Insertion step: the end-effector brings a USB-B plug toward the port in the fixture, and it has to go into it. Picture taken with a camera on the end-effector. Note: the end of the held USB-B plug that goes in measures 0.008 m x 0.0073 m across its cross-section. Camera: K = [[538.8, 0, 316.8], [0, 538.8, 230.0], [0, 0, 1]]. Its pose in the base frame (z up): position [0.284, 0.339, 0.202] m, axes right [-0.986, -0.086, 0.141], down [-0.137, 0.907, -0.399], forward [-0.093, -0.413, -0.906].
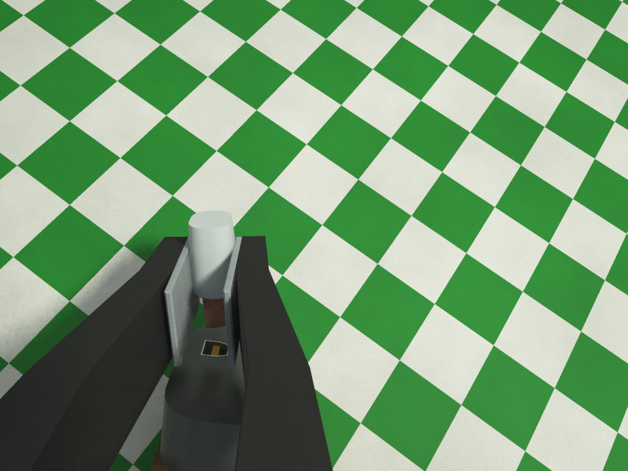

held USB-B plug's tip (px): [218, 320]
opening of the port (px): [215, 348]
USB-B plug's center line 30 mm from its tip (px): [211, 234]
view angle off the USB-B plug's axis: 57 degrees
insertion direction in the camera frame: [-0.16, 0.94, 0.31]
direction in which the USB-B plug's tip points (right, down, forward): [-0.01, 0.91, 0.41]
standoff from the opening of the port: 10.2 mm
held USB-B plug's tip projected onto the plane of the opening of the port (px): [215, 348]
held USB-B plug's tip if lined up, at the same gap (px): [218, 320]

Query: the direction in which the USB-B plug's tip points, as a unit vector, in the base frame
[-0.16, 0.66, -0.73]

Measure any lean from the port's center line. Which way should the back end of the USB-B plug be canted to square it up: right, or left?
It should be canted right.

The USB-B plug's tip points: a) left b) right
b

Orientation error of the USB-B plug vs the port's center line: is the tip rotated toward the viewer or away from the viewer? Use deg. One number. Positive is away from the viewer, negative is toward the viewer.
4

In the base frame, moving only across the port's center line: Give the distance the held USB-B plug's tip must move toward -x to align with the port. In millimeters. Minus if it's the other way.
0.1

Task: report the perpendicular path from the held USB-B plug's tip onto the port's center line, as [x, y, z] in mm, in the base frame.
[-0.1, 0.0, 0.0]

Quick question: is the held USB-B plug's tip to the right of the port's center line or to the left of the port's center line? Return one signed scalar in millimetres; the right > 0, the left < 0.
-0.1
